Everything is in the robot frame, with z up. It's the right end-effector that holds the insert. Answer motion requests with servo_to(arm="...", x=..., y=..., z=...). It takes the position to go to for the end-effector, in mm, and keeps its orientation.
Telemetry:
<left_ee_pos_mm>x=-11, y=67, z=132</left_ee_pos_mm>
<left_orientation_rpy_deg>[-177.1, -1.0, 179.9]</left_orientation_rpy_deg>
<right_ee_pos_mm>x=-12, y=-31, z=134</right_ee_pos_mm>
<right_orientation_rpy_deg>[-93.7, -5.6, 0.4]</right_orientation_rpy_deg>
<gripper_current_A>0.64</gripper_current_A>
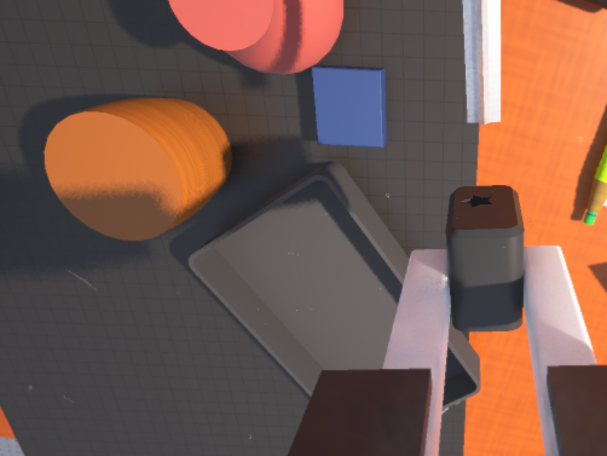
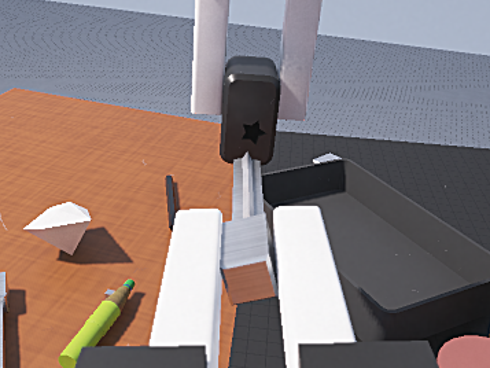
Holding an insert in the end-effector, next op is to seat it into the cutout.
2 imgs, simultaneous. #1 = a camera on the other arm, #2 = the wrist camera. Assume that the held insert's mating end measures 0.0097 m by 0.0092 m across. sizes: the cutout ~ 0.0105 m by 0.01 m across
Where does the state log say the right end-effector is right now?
x=-12, y=-31, z=134
